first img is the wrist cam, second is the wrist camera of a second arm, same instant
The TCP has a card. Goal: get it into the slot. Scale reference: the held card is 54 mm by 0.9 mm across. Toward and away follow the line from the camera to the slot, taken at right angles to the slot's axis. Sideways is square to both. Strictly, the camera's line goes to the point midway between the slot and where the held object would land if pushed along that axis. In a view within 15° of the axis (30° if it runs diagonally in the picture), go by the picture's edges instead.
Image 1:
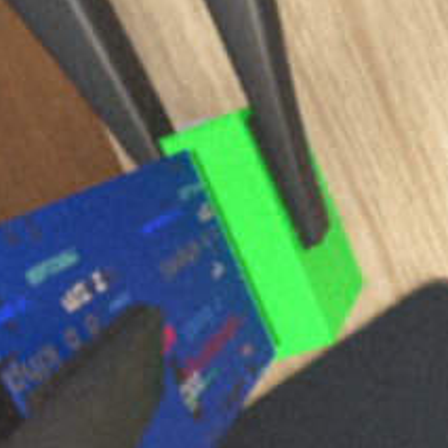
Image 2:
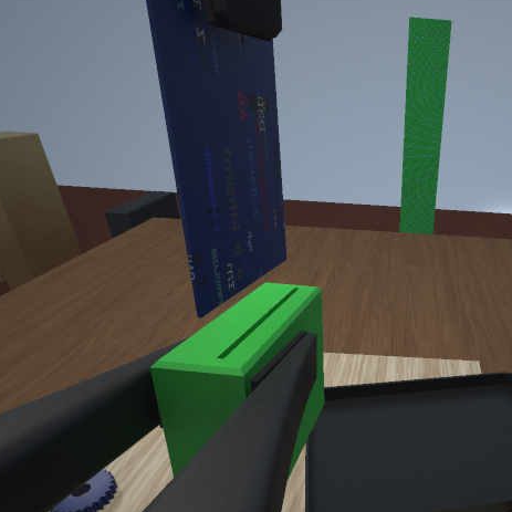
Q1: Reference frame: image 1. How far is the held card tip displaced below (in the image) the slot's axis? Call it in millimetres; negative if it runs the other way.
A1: -2

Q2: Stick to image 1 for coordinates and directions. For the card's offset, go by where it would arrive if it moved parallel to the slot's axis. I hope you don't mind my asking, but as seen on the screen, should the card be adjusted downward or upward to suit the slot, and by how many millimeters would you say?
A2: Downward, 2 mm

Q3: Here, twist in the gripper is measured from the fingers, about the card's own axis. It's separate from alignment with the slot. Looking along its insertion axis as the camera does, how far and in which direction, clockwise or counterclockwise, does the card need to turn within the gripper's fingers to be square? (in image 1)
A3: It needs to turn 24° clockwise in the fingers.

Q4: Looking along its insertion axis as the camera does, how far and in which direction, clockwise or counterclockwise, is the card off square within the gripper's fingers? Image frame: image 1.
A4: It's 24° counterclockwise off square in the fingers.

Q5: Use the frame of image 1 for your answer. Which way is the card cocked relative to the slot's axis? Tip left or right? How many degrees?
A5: 0°
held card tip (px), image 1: [232, 254]
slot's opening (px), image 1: [236, 251]
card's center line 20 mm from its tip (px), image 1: [202, 280]
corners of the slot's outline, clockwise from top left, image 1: [190, 152], [196, 150], [280, 343], [274, 345]
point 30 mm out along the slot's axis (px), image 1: [193, 289]
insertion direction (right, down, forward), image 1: [0.13, -0.32, 0.94]
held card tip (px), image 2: [251, 282]
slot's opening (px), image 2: [266, 315]
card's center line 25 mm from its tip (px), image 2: [242, 190]
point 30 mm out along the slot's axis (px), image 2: [258, 212]
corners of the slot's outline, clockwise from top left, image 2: [217, 357], [294, 288], [299, 288], [224, 357]
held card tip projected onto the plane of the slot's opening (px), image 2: [254, 316]
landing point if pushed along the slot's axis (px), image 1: [245, 243]
